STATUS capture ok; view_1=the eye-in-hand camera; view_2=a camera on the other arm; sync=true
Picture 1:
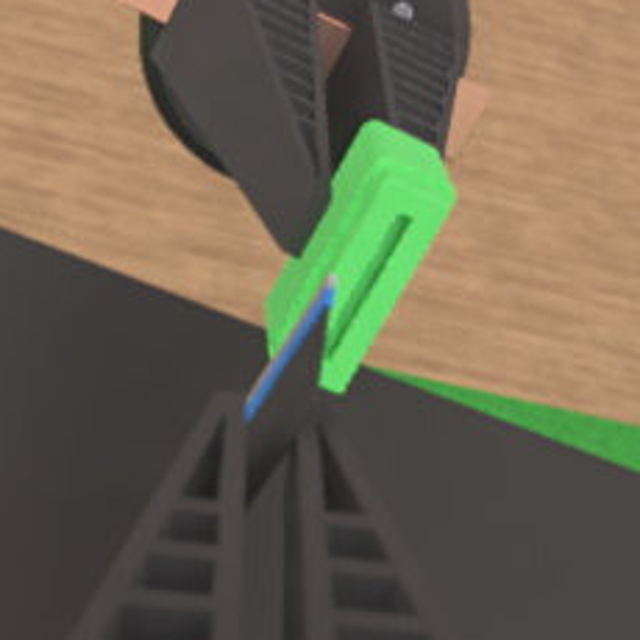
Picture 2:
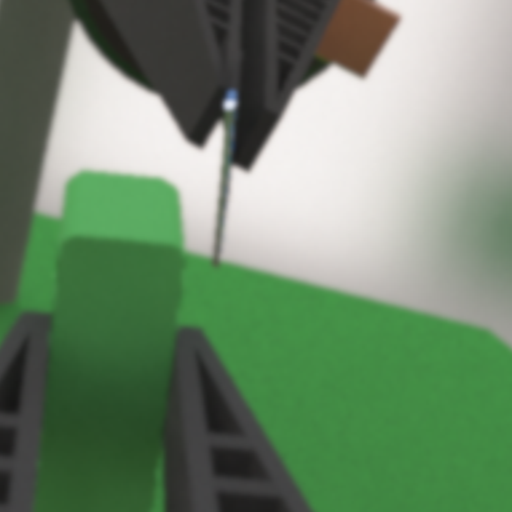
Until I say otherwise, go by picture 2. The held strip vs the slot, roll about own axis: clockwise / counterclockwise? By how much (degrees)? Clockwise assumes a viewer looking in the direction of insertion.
3° clockwise
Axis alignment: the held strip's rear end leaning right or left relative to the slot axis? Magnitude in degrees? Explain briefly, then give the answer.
Leading end at (222, 189)
30 mm back along its center line: (232, 133)
If it were straight, that would be at (211, 123)
The difference has a component of 19.9 px right
At about 5.75 px/mm, that's 19.9 / 5.75 = 3.5 mm
Its rear end leans asin(3.5 / 30) = 7° that way, so its leading end points left
So: 7° right
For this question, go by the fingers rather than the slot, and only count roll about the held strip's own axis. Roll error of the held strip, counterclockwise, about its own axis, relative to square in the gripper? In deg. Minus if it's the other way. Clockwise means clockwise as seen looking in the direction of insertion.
-24
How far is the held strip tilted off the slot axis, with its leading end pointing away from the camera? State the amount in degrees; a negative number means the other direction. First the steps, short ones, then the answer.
Leading end at (222, 189)
30 mm back along its center line: (232, 133)
If it were straight, that would be at (211, 123)
The difference has a component of 11.3 px away from the camera
At about 5.35 px/mm, that's 11.3 / 5.35 = 2.1 mm
Its rear end leans asin(2.1 / 30) = 4° that way, so its leading end points towards the camera
So: -4
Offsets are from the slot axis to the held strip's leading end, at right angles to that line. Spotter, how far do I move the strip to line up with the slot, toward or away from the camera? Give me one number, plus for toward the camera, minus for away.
+2.0 mm
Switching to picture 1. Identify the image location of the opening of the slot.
(363, 289)
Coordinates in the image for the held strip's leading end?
(281, 352)
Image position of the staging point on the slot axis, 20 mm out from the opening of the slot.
(377, 345)
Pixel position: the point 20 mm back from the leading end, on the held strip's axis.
(267, 423)
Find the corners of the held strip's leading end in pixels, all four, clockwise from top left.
(329, 272), (337, 276), (236, 428), (229, 424)
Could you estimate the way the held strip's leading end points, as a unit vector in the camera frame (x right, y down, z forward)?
[0.13, -0.35, 0.93]
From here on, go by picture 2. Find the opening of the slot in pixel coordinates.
(108, 300)
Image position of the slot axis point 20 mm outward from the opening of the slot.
(109, 237)
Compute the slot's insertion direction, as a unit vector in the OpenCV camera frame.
[-0.02, 0.36, -0.93]
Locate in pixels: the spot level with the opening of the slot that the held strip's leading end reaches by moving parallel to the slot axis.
(240, 305)
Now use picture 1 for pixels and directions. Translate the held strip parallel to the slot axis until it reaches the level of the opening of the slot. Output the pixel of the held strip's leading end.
(269, 238)
